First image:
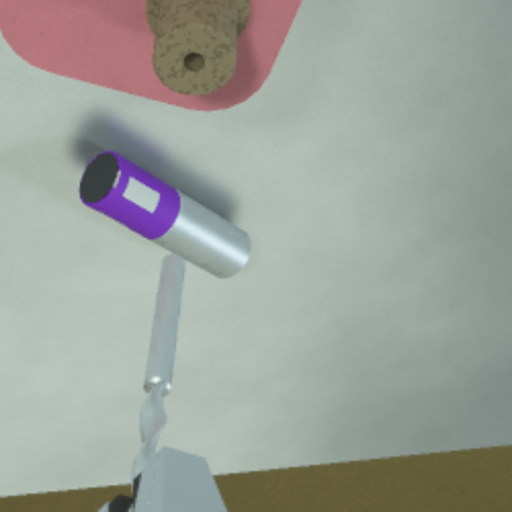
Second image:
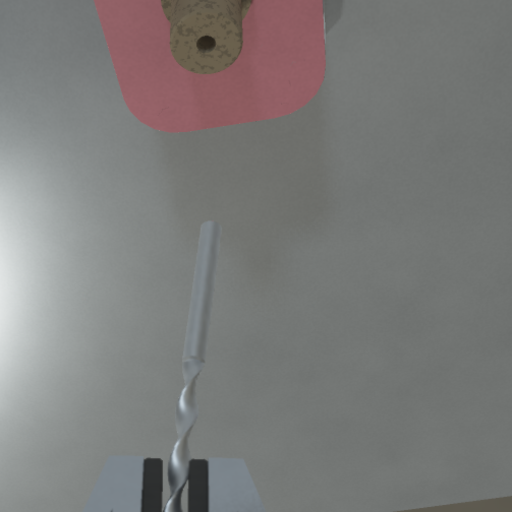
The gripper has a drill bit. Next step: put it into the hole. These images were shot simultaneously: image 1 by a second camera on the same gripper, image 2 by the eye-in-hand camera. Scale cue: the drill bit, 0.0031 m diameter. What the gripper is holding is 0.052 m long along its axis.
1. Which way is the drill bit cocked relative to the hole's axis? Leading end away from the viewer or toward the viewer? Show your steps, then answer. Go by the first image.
If it were straight, the drill bit would be seen about 46° from end-on
It's seen about 38° from end-on
Its tail end leans 46 - 38 = 8° toward the viewer, so its leading end points away from the viewer
Final answer: Away
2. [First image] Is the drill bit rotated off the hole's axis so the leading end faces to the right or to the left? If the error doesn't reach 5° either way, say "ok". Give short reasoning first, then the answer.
Leading end at [173, 262]
30 mm back along its center line: [151, 431]
If it were straight, that would be at [160, 454]
The difference has a component of 9.7 px to the left
At about 9.01 px/mm, that's 9.7 / 9.01 = 1.1 mm
Its tail end leans asin(1.1 / 30) = 2° that way, so its leading end points to the right
Final answer: ok
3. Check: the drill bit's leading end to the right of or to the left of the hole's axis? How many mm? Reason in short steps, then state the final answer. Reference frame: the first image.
Leading end at [173, 262], hole at [194, 62]
Gap along the axis ≈ 42.9 mm
Pushed straight in, it lands at [188, 64]
Its miss has a component of 5.8 px to the left
Scale that way ≈ 6.43 px/mm
Offset = 5.8 / 6.43 = 0.9 mm
Final answer: Left, 0.9 mm
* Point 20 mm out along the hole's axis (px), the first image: [188, 146]
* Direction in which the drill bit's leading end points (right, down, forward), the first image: [0.13, -0.71, 0.70]
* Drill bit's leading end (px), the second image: [211, 226]
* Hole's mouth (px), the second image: [206, 44]
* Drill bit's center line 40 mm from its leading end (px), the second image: [178, 475]
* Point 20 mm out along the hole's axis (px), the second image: [206, 120]
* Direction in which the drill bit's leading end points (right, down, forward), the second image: [0.14, -0.88, 0.45]
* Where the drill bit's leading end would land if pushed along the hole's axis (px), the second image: [210, 47]
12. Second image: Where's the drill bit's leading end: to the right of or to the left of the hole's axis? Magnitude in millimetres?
Right, 0.7 mm
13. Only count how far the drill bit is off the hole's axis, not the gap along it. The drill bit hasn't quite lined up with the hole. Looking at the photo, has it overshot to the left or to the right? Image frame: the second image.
It has overshot to the right.
